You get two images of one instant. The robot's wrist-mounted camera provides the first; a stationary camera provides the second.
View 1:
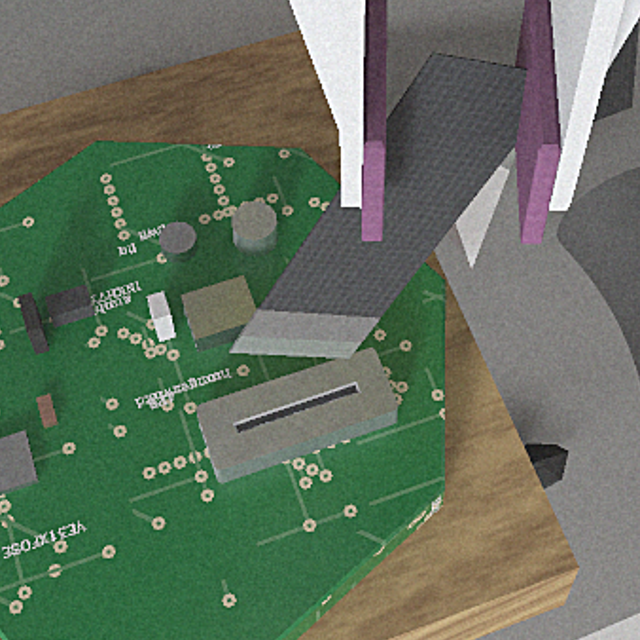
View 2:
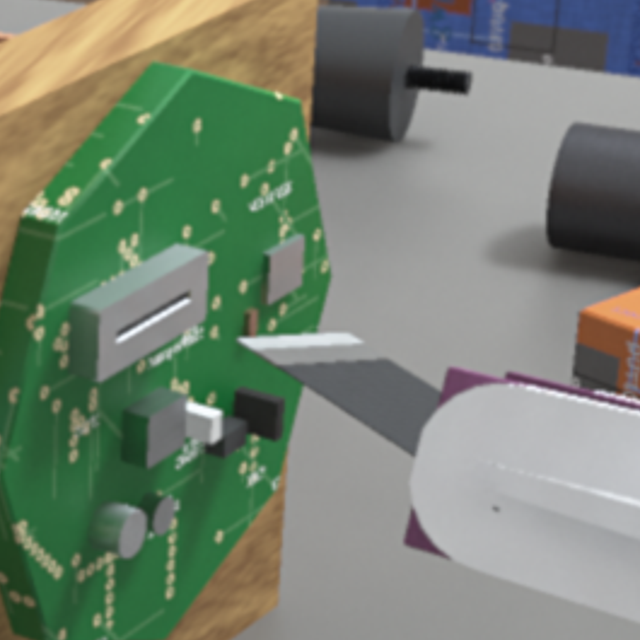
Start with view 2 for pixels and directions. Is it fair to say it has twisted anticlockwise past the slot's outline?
No

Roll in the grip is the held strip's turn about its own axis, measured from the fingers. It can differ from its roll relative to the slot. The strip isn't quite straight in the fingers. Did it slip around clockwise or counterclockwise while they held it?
It slipped around counterclockwise, 16 degrees.

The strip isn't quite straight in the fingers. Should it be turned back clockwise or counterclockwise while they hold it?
It should be turned back clockwise, 16 degrees.

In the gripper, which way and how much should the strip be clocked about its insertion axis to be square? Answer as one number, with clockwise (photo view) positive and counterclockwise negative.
16°

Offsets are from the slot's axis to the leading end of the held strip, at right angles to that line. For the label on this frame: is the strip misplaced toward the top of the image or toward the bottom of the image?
Top

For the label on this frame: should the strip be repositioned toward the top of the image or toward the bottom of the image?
Bottom

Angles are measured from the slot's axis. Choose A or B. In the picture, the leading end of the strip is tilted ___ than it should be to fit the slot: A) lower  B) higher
B

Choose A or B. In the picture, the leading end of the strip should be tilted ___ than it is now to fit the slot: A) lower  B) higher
A

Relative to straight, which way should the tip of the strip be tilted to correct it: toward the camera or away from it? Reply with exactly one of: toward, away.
toward

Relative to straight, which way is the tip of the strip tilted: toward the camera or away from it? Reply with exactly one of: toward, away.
away

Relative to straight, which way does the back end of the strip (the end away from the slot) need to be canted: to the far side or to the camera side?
Far side
